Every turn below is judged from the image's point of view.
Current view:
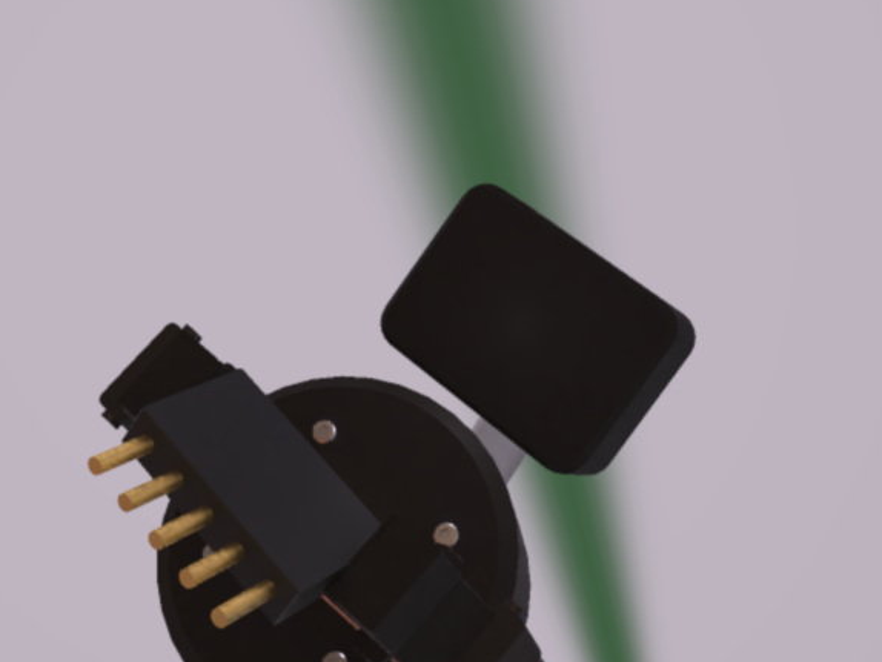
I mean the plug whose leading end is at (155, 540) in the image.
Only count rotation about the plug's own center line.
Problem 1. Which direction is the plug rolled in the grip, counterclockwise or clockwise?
clockwise
